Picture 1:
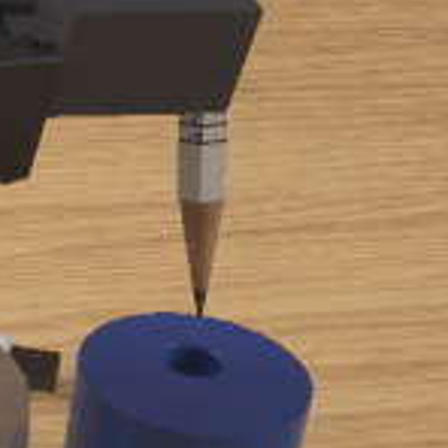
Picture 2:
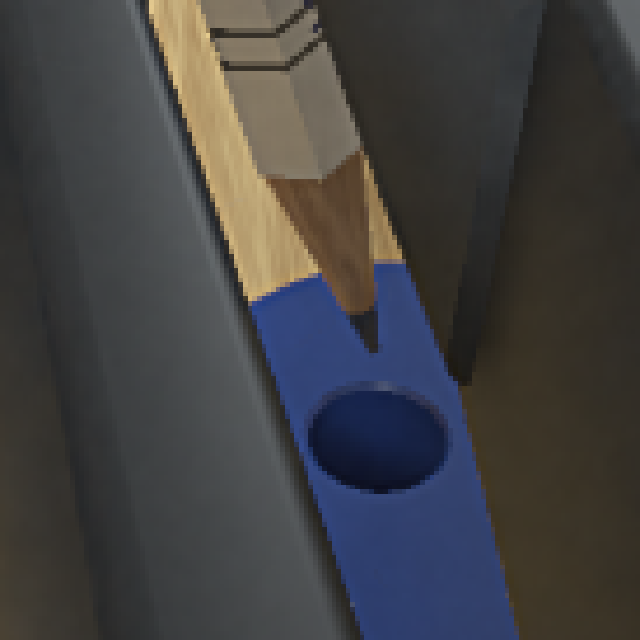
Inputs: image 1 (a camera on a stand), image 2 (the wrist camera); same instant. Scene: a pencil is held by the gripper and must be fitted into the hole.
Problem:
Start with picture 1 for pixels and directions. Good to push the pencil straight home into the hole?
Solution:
Not yet. Tilt the pencil's upper end 9° right and 8° to the near side, pivoting on its lower end. Then guide it straight in.
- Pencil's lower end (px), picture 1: (199, 316)
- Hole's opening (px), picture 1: (192, 360)
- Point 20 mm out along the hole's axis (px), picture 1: (209, 271)
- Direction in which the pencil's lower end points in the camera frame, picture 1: [0.05, 0.94, 0.35]
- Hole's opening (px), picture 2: (376, 435)
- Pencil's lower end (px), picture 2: (373, 349)
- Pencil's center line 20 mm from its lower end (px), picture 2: (318, 178)
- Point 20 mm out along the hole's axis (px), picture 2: (367, 254)
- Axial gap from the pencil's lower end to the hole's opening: 0.0101 m
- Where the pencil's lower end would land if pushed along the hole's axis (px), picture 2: (378, 438)
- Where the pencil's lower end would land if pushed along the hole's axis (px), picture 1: (191, 360)

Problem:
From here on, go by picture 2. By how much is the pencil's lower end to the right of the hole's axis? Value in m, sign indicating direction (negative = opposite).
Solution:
0.0001
